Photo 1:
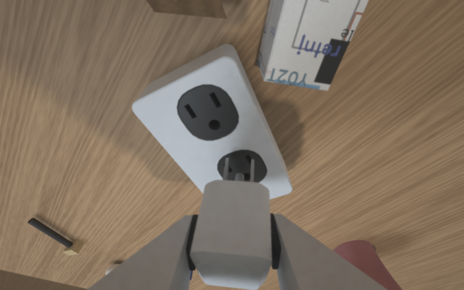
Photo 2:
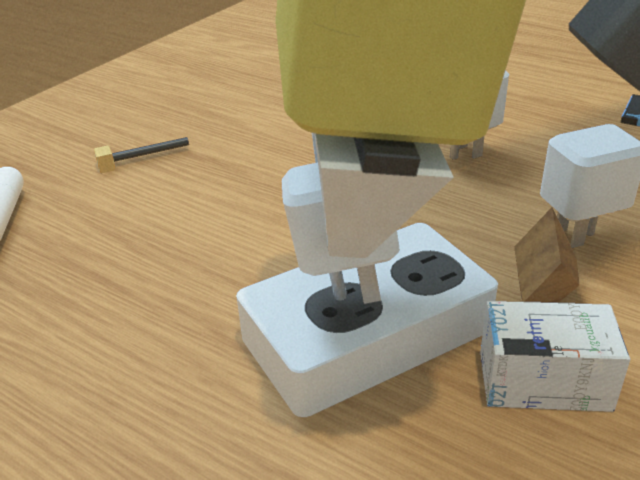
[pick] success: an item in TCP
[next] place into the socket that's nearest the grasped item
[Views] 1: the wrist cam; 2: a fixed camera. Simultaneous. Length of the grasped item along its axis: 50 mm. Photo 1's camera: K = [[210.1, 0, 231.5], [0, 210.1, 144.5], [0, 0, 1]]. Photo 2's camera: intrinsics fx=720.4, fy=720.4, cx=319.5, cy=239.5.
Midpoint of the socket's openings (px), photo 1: [242, 170]
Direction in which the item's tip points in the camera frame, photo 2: [0.19, 0.84, 0.50]
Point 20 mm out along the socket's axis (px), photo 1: [244, 199]
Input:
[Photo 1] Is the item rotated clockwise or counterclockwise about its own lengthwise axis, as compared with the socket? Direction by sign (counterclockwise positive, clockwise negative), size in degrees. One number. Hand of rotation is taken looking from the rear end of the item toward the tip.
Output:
-24.8
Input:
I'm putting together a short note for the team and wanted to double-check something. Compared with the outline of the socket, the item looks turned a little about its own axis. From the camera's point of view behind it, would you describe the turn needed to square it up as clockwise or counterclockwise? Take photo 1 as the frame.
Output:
Counterclockwise
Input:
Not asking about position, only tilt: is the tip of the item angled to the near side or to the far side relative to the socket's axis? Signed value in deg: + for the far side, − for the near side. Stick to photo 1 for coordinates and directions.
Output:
-8.0
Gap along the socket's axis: 4.0 mm
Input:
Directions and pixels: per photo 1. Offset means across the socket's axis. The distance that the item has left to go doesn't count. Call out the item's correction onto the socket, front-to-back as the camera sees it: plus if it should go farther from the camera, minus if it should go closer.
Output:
+5.2 mm
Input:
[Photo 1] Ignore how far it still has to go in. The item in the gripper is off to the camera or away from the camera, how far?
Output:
To the camera, 5.2 mm.
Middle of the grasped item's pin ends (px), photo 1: [239, 168]
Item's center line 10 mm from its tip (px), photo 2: [352, 272]
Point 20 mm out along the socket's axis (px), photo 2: [342, 264]
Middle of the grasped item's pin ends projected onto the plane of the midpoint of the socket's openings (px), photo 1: [239, 163]
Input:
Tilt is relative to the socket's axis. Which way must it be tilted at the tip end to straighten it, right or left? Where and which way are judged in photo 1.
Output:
left
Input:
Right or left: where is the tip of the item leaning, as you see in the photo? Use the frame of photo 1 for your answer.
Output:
right
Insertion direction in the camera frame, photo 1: [-0.01, -0.60, 0.80]
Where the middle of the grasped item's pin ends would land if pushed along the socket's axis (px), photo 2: [356, 302]
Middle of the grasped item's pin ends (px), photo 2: [356, 294]
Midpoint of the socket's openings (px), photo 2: [343, 306]
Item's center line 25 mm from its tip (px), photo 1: [236, 212]
